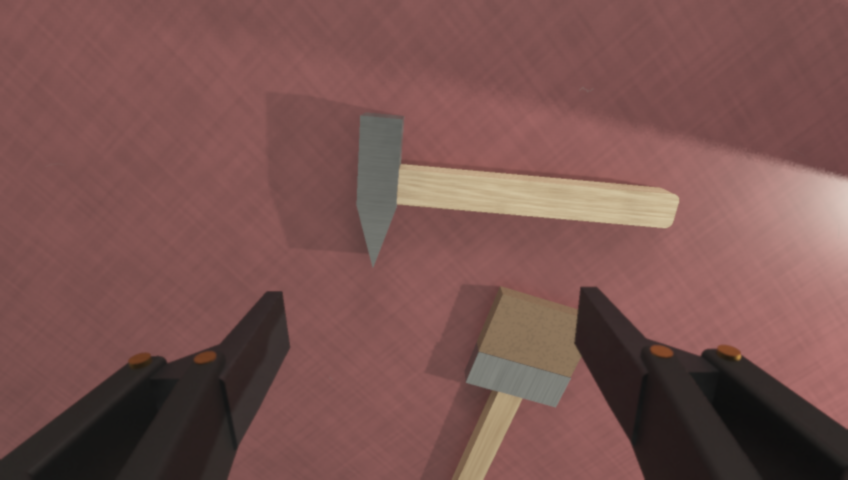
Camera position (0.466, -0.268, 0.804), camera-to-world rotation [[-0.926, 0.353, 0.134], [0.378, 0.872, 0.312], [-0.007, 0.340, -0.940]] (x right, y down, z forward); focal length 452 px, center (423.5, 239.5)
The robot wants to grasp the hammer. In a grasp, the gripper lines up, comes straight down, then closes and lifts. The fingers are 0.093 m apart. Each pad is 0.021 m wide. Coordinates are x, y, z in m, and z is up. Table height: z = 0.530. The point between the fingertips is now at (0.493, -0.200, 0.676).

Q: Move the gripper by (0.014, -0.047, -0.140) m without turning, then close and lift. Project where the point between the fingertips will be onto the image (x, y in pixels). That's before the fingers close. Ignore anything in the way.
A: (376, 139)

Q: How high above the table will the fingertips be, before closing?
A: 0.006 m

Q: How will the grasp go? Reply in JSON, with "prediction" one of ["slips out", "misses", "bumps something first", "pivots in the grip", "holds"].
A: {"prediction": "holds"}

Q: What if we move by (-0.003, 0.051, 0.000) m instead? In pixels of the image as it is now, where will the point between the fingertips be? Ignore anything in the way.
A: (492, 433)
